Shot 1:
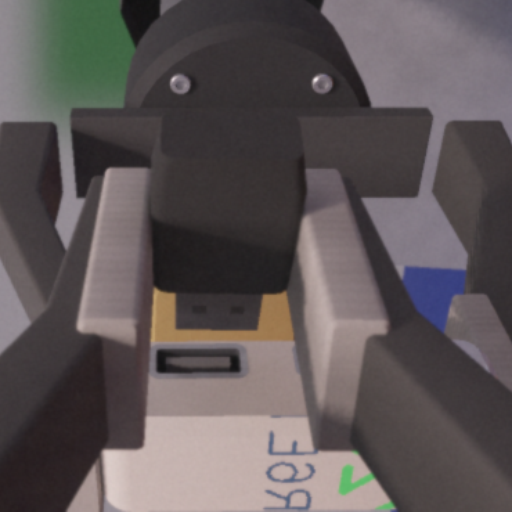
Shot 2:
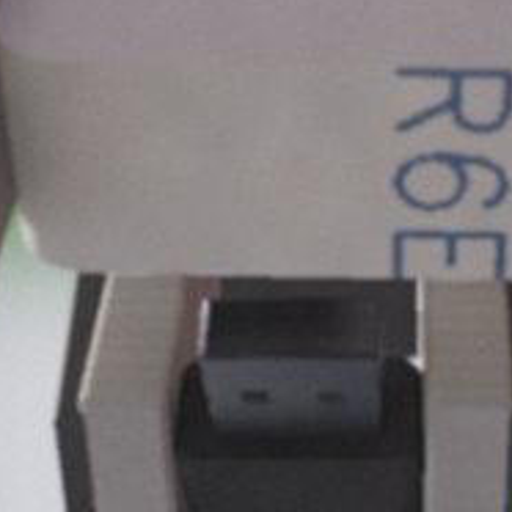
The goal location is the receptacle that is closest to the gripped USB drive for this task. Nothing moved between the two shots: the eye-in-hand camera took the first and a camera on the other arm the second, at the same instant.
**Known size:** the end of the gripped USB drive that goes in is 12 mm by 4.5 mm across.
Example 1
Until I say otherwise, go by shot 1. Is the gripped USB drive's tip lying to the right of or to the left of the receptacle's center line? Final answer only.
Right

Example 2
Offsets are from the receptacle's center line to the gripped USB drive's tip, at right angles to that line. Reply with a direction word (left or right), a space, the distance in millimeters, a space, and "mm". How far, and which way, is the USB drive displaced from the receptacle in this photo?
right 2.5 mm

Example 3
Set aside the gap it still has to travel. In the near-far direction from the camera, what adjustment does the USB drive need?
Move it nearer the camera.

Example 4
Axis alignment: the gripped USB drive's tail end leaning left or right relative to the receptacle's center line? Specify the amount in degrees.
1 deg right

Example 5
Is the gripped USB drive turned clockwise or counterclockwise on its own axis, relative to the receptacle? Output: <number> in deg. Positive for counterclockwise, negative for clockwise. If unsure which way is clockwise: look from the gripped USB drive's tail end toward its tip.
-1

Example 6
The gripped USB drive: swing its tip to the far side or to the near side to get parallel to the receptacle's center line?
Near side

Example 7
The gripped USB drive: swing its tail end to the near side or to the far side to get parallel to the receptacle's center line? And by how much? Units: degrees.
16 deg to the far side
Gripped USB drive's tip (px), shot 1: [216, 318]
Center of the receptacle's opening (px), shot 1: [198, 360]
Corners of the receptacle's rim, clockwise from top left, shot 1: [156, 349], [239, 348], [241, 373], [155, 373]
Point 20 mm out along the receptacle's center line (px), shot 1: [200, 253]
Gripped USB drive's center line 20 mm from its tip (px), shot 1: [223, 233]
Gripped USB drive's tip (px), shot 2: [290, 326]
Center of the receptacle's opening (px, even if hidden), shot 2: [251, 230]
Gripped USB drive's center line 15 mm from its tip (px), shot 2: [301, 425]
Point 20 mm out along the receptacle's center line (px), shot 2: [261, 440]
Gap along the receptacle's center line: 6.7 mm
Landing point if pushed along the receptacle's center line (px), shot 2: [287, 251]
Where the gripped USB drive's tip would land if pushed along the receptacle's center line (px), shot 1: [214, 351]

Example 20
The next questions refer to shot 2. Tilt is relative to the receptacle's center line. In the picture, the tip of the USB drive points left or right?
left

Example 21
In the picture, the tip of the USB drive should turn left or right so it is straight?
right
